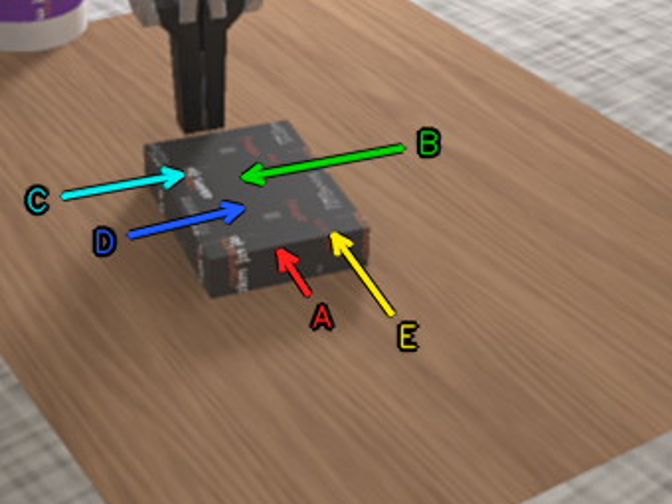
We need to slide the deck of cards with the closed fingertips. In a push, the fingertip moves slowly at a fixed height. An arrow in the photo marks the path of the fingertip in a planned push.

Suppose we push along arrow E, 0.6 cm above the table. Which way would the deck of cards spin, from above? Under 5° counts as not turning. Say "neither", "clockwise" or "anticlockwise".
anticlockwise
